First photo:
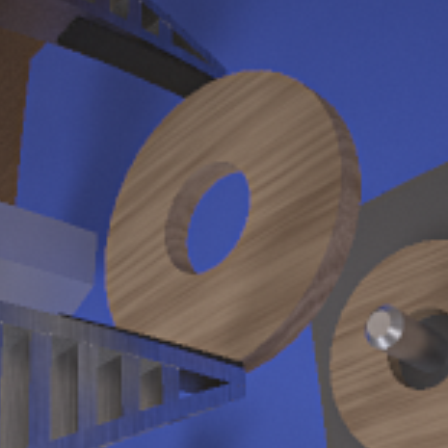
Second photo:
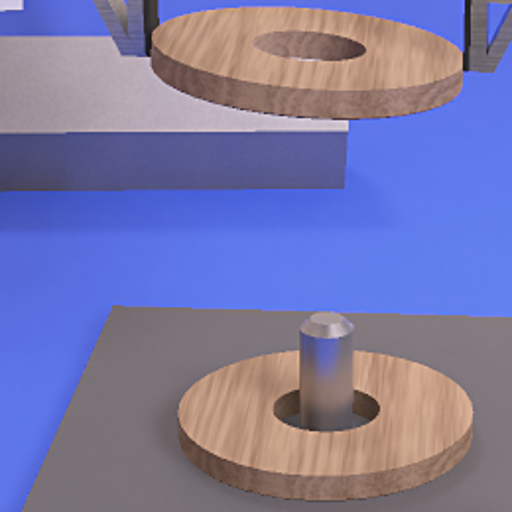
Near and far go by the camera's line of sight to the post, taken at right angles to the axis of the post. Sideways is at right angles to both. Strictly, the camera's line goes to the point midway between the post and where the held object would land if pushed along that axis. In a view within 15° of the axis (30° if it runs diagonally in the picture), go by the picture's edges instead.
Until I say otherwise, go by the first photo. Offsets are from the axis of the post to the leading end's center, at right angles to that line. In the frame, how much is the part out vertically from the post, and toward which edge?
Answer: 3 mm, toward the top edge

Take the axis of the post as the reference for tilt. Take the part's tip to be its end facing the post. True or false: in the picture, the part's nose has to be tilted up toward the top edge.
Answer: False

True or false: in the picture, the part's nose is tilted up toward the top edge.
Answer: True

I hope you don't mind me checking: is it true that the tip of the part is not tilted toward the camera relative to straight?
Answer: Yes
